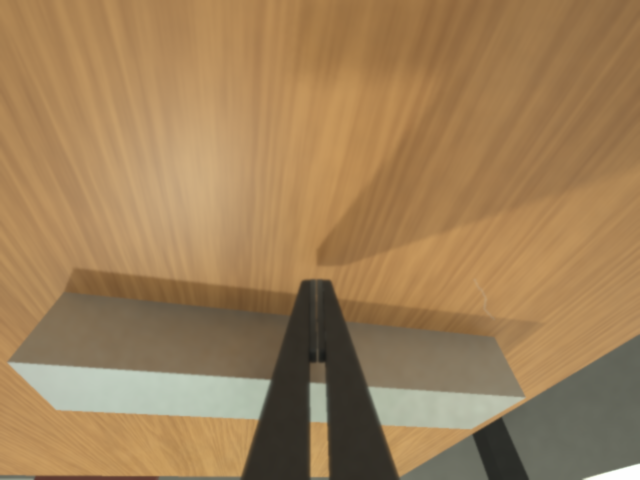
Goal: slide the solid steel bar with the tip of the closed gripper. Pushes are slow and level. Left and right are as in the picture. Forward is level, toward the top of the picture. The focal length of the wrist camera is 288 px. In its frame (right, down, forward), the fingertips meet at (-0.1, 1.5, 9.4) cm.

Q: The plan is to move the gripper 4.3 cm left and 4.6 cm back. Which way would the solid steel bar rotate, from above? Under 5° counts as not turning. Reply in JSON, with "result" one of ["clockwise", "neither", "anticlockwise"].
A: {"result": "anticlockwise"}

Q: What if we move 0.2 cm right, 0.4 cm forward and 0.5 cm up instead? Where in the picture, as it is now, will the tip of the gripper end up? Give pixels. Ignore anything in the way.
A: (324, 289)

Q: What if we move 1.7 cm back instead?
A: (316, 315)

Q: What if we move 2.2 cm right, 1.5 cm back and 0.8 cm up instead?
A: (381, 331)

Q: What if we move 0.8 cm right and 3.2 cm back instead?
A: (337, 336)

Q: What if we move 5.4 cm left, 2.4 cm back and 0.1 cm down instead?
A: (175, 327)

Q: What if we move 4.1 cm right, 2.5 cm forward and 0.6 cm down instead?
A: (458, 209)

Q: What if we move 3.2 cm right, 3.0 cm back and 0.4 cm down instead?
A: (396, 324)

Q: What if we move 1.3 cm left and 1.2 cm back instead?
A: (280, 308)
